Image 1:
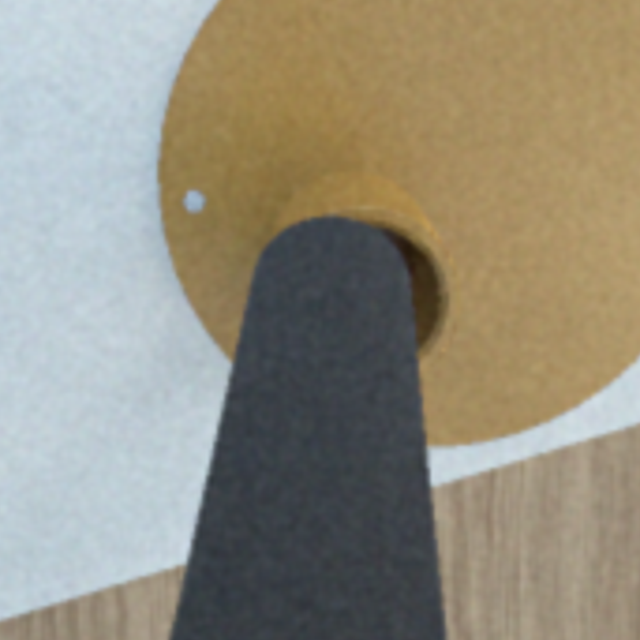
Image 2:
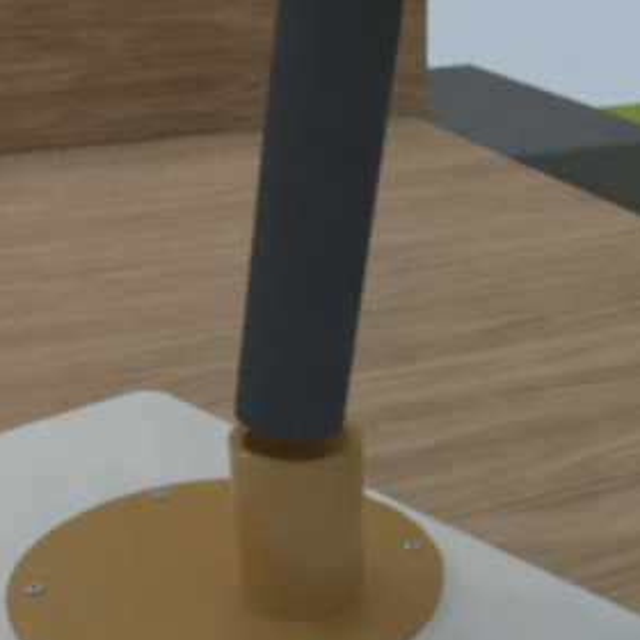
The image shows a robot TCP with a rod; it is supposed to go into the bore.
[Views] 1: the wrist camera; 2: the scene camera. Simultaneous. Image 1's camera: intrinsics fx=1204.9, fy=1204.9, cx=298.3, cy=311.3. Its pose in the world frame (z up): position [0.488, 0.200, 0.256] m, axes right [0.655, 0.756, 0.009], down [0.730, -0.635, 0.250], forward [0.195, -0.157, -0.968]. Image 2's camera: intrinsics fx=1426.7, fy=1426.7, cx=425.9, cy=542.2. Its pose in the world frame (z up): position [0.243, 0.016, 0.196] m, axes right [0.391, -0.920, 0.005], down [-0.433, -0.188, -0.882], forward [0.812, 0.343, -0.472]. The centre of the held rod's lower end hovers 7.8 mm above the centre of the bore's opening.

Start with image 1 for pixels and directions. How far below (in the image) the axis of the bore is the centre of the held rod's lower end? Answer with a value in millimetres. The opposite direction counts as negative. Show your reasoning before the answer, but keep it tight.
Tip at (330, 291), bore at (364, 302)
Gap along the axis ≈ 7.8 mm
Pushed straight in, it lands at (329, 281)
Its miss has a component of 21.6 px up in the image
Scale that way ≈ 5.48 px/mm
Offset = 21.6 / 5.48 = 3.9 mm
Answer: -3.9
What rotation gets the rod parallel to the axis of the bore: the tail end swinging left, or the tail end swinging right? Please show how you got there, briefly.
Tip at (330, 291)
50 mm back along its center line: (322, 431)
If it were straight, that would be at (343, 381)
The difference has a component of 21.2 px left
At about 7.61 px/mm, that's 21.2 / 7.61 = 2.8 mm
Its tail end leans asin(2.8 / 50) = 3° that way, so its tip points right
Answer: Right
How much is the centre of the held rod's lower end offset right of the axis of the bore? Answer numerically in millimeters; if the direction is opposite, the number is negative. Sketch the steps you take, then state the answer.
Tip at (330, 291), bore at (364, 302)
Gap along the axis ≈ 7.8 mm
Pushed straight in, it lands at (329, 281)
Its miss has a component of 35.6 px left
Scale that way ≈ 5.64 px/mm
Offset = 35.6 / 5.64 = 6.3 mm
Answer: -6.3
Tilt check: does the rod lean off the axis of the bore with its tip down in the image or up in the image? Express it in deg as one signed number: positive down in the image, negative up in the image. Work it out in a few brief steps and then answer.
Tip at (330, 291)
50 mm back along its center line: (322, 431)
If it were straight, that would be at (343, 381)
The difference has a component of 51.8 px down in the image
At about 7.22 px/mm, that's 51.8 / 7.22 = 7.2 mm
Its tail end leans asin(7.2 / 50) = 8° that way, so its tip points up in the image
Answer: -8
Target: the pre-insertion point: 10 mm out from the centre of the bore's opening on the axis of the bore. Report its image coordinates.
(368, 317)
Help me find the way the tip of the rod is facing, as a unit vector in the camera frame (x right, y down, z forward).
[0.05, -0.39, 0.92]
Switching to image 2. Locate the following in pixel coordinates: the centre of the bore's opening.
(295, 434)
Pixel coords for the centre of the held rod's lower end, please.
(289, 417)
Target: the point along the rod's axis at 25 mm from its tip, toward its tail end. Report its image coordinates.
(301, 321)
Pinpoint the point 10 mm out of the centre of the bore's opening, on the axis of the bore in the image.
(294, 397)
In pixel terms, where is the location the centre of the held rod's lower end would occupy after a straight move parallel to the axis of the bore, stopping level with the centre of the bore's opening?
(290, 446)
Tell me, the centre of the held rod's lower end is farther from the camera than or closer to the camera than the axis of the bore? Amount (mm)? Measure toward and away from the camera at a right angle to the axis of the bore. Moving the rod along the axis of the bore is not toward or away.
7.3 mm closer
